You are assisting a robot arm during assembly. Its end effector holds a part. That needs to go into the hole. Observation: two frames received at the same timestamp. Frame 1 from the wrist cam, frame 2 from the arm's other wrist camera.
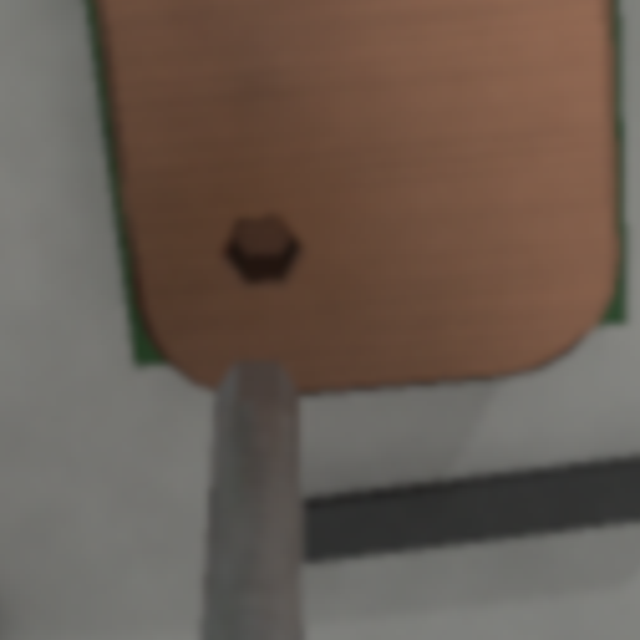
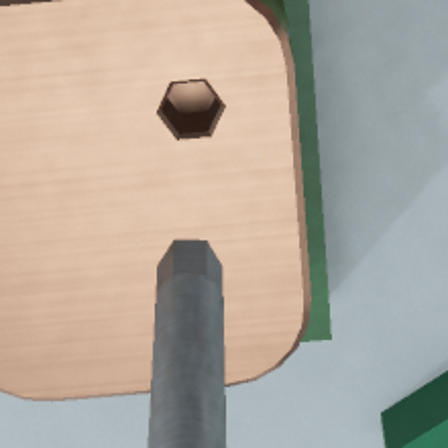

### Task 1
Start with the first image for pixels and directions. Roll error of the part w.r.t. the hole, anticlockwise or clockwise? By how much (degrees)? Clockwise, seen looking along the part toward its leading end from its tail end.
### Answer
clockwise, 7°
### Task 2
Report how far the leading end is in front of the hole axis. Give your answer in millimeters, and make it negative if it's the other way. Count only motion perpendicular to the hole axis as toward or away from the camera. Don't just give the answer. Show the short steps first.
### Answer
The first image: leading end at [257, 391], hole at [262, 254]
The second image: leading end at [190, 264], hole at [191, 109]
Let g be the gap along the axis, d the offset away from the first image's camera, and s the offset to the right in the first image
s ≈ -0.2 mm
In the first image it looks 11.7 mm out along the axis: 0.36 g + 0.93 d = 11.7
In the second image it looks 16.7 mm out along the axis: 0.32 g - 0.95 d + 0.01 s = 16.7
Solving: g = 41.7 mm, d = -3.5 mm
=> 3.5
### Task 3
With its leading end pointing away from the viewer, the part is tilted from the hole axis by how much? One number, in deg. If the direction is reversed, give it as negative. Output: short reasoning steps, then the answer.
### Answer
If it were straight, the part would be seen about 25° from end-on
It's seen about 24° from end-on
Its tail end leans 25 - 24 = 1° toward the viewer, so its leading end points away from the viewer
=> 1
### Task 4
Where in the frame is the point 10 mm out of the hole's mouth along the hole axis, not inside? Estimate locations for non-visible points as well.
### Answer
[261, 291]
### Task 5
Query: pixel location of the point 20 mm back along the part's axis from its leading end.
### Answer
[255, 494]
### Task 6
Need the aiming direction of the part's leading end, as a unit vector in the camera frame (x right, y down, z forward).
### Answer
[0.01, -0.47, 0.88]
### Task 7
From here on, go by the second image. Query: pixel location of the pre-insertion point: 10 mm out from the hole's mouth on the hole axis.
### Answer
[190, 136]
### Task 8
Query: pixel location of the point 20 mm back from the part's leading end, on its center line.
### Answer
[188, 347]
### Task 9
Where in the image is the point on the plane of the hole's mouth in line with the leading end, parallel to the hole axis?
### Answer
[192, 136]
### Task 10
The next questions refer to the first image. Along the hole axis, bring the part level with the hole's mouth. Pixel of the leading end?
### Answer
[260, 220]
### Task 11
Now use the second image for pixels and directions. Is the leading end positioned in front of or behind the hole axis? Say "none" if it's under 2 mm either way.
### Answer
behind
